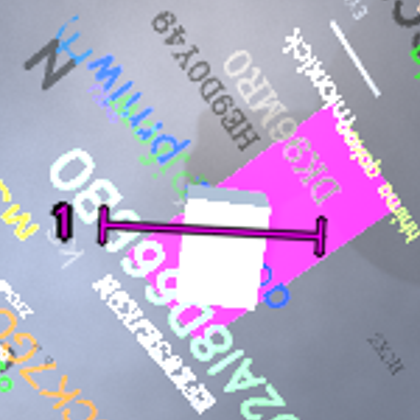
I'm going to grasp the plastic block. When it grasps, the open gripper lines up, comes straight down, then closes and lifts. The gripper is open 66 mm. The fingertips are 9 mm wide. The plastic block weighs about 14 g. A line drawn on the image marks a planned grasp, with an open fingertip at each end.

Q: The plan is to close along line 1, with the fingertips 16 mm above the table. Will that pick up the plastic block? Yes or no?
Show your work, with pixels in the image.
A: Open fingertips: (103, 224) and (320, 236)
Way in: clear.
The fingers overlap it by 4 mm from their tips.
Width at the pads: 24 mm
Once gripped, the pads press on it head-on.
Weight: about 14 g
Center of mass: (221, 246), 6 mm horizontally from the middle of where it's gripped
The pads can hold that.
Answer: Yes
